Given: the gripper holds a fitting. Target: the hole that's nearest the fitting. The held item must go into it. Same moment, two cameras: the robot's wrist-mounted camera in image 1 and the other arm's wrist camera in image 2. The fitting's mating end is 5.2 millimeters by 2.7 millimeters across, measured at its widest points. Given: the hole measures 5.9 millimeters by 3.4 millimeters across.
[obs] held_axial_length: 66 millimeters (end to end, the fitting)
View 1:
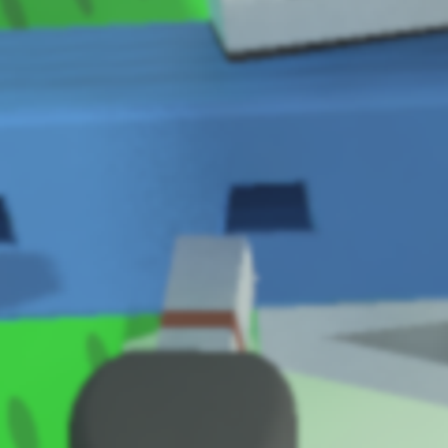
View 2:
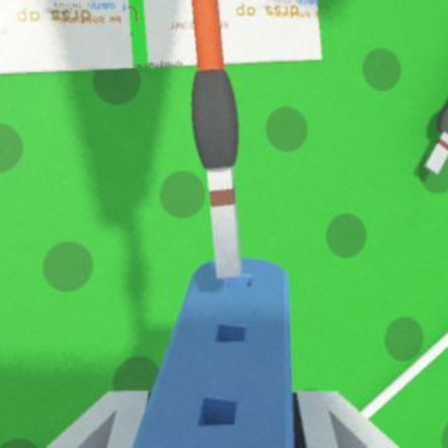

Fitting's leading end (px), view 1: x=212, y=255
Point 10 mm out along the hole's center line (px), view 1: x=279, y=274

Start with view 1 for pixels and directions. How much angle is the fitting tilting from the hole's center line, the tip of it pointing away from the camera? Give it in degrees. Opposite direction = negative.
-5

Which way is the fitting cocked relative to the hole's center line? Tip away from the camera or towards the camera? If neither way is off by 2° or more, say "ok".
Towards
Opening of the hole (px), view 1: x=267, y=209
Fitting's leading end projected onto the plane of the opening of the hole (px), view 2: x=229, y=319
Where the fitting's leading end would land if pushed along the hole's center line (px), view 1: x=208, y=218

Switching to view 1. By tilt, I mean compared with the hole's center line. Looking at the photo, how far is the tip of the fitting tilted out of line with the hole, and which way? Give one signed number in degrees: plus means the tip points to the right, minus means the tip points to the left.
8°

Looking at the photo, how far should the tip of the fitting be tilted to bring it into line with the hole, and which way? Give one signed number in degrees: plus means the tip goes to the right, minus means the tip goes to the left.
-8°
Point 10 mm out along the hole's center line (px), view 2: x=231, y=250
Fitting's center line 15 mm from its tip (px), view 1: x=190, y=393
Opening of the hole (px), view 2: x=230, y=331
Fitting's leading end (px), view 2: x=229, y=274

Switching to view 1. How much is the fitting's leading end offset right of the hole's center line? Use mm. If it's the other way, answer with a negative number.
-3.8

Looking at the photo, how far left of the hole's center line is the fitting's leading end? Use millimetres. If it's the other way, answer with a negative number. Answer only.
3.8

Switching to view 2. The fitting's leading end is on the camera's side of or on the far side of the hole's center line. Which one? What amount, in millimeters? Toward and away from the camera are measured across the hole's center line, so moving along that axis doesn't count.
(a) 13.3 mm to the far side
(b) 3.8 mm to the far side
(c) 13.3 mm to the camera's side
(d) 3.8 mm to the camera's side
b
